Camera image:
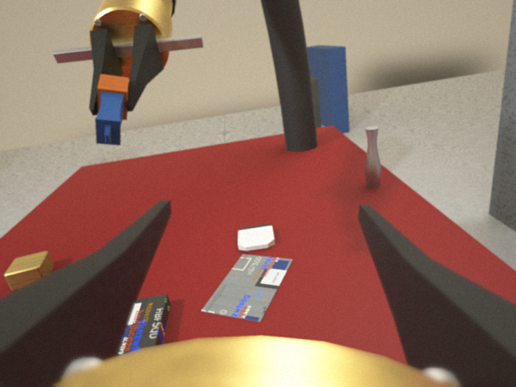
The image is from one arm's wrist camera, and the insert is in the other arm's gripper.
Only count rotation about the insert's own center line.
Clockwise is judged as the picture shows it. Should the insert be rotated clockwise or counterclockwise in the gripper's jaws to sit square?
counterclockwise
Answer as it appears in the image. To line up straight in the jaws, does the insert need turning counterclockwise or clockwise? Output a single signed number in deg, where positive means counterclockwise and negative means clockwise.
18.6
